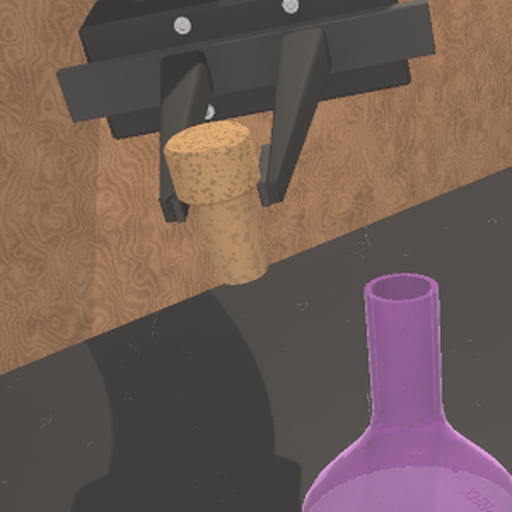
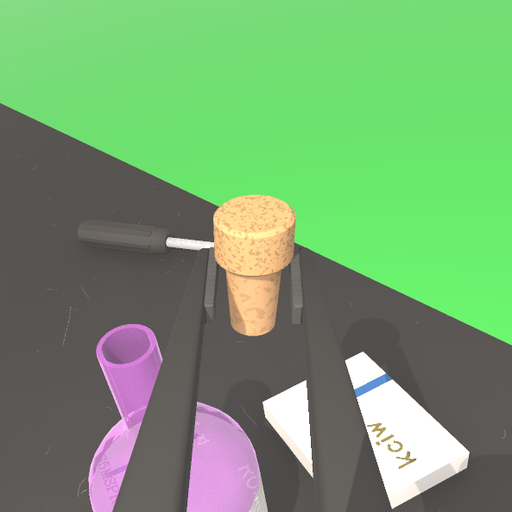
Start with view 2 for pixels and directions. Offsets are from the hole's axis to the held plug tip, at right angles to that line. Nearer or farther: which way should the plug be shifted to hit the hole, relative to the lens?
Farther
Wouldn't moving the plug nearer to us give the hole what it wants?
No
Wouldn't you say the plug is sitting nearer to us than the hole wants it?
Yes
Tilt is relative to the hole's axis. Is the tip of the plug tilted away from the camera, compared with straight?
No
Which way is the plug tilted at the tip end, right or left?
Left
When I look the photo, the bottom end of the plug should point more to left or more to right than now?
right
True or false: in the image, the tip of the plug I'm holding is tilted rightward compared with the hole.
False
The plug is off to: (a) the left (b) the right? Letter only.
b
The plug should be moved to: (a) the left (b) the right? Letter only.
a
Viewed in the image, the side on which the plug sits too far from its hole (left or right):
Right
